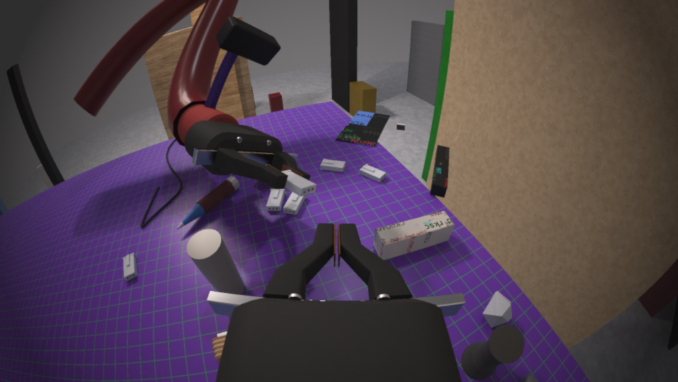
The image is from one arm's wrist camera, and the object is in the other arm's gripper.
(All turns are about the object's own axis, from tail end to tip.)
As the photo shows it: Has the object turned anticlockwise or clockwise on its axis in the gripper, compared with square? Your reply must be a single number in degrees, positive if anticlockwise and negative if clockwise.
10
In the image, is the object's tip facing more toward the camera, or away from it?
Toward
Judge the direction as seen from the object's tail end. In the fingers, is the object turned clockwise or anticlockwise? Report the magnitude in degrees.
10° clockwise
